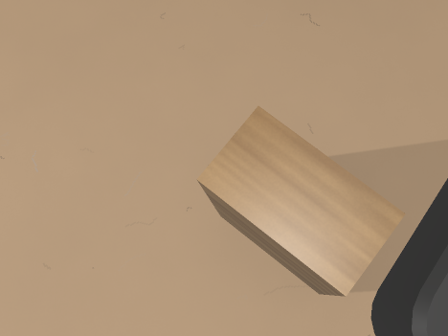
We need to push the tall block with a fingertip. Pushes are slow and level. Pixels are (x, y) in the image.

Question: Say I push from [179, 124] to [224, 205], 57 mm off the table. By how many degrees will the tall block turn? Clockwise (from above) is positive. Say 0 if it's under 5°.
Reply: -10
